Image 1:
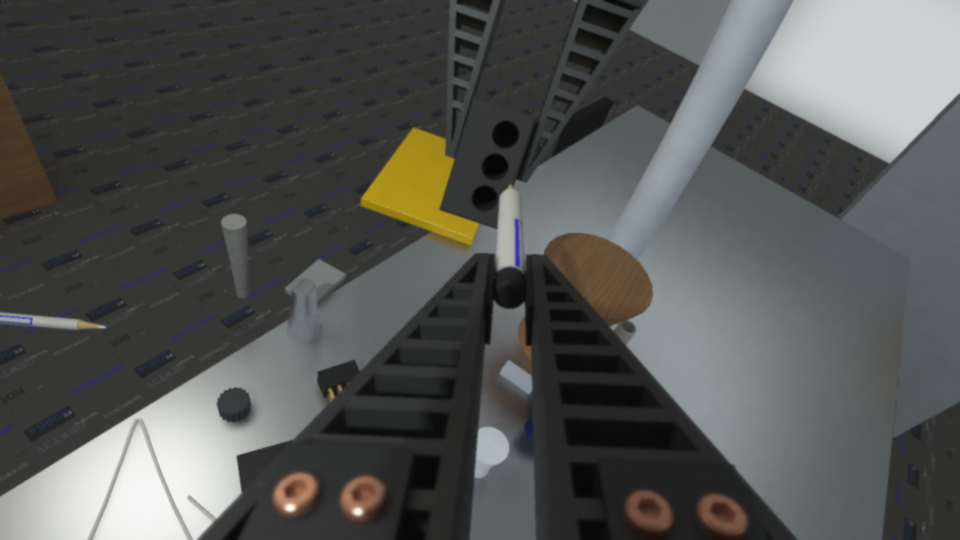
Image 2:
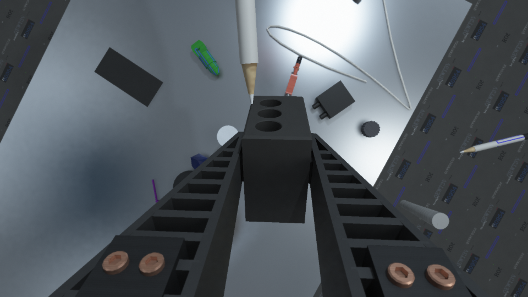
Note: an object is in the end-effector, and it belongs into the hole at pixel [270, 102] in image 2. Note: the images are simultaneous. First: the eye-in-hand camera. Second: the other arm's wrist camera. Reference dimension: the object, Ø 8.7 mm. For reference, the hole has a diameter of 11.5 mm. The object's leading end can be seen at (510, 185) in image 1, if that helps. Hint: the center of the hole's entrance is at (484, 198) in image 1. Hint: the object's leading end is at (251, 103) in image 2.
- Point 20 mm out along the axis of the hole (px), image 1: (482, 204)
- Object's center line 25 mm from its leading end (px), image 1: (510, 204)
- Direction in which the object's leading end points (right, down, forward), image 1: [0.06, -0.44, 0.90]
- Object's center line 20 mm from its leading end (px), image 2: (249, 61)
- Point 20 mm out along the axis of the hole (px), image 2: (270, 63)
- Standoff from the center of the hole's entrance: 3 mm
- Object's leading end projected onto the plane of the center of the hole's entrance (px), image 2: (251, 108)
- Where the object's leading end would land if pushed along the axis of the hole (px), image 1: (510, 185)

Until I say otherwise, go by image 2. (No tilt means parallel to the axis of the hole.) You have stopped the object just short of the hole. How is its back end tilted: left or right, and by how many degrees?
Left, 3°

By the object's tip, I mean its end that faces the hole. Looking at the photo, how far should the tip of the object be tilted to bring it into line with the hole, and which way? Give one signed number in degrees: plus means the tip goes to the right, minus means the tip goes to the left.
-3°

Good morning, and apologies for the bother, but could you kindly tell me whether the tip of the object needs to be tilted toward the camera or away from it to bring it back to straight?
Away

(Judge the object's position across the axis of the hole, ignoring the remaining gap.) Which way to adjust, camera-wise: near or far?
Far.

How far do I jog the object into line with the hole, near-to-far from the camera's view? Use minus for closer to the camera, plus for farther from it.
+9 mm

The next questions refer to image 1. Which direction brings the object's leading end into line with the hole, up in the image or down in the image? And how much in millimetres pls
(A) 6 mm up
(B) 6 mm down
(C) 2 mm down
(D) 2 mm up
B

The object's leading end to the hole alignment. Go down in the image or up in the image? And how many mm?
6 mm down
